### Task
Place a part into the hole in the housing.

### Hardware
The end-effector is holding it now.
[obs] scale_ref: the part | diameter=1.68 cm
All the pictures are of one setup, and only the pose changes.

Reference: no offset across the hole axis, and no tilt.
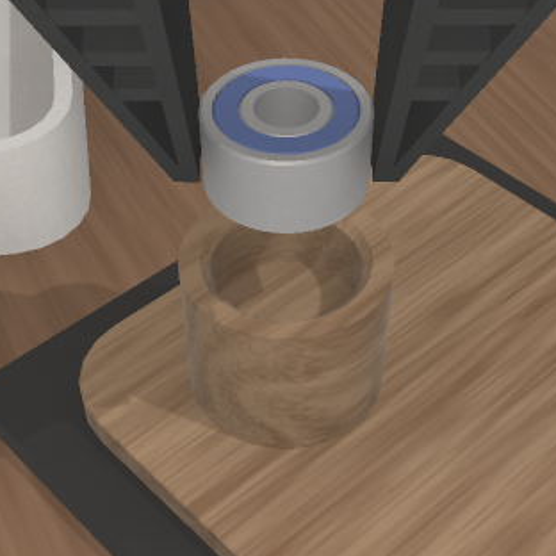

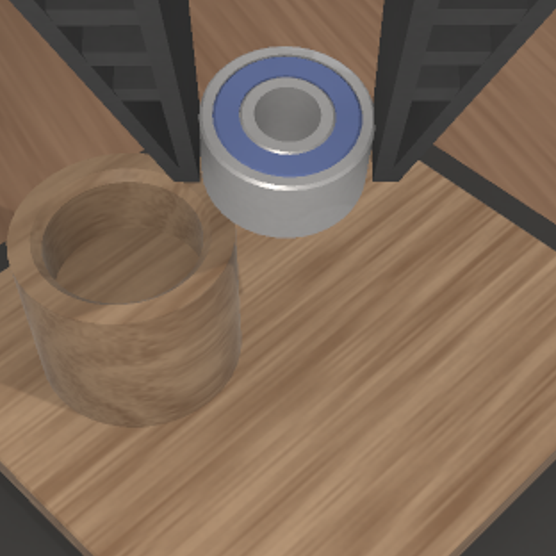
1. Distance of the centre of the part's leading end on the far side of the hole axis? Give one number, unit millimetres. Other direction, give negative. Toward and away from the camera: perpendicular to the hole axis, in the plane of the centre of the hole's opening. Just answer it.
2.1
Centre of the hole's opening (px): (121, 233)
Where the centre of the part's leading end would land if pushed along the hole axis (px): (283, 206)
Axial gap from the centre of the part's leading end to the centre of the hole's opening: 5.6 mm

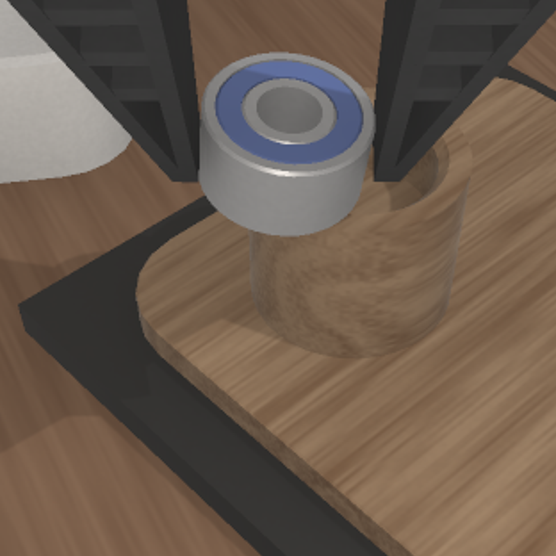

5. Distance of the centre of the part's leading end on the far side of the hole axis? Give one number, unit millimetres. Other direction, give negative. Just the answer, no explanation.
-5.2
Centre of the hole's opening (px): (359, 154)
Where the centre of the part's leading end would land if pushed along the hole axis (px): (280, 184)
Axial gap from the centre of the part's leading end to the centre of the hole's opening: 1.5 mm

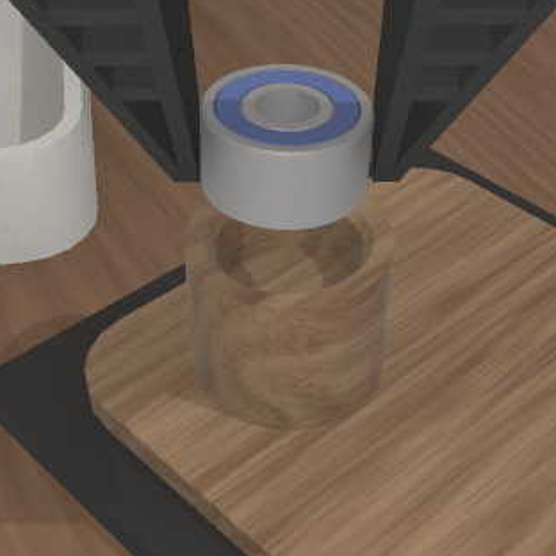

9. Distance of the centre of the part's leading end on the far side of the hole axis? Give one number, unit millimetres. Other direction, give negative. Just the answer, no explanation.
-5.5
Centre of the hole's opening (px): (289, 238)
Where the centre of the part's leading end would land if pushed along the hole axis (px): (284, 269)
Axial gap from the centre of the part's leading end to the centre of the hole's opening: 11.5 mm

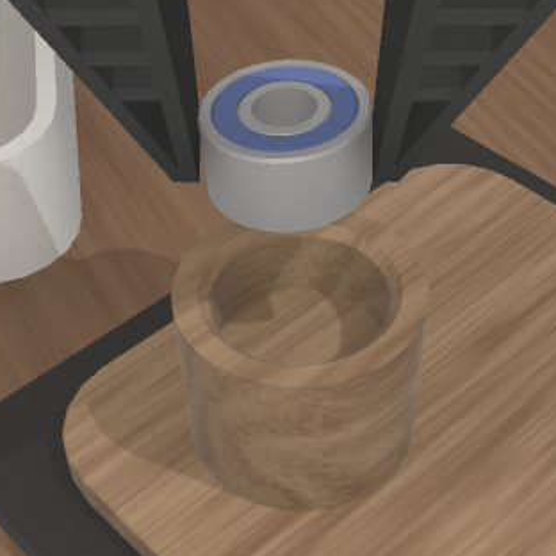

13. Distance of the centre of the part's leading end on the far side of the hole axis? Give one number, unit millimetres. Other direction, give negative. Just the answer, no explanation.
15.6
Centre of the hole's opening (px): (299, 289)
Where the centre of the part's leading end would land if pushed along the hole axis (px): (289, 182)
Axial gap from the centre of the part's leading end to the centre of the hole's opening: 0.5 mm

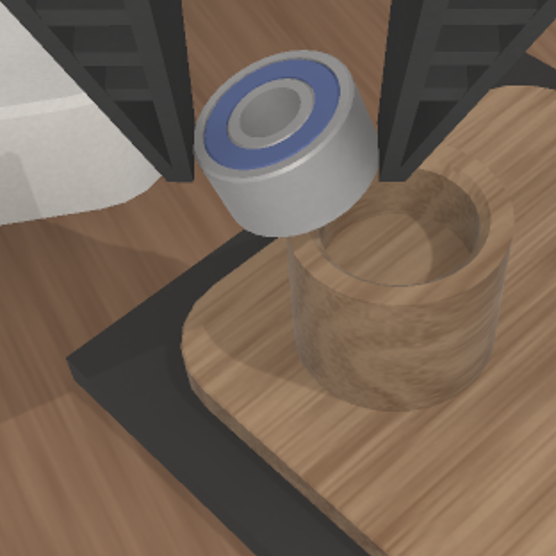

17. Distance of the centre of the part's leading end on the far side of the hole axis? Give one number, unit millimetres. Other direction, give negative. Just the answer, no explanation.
1.1
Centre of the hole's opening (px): (398, 216)
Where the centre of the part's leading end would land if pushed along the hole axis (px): (304, 211)
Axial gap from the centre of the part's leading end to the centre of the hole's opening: 5.7 mm
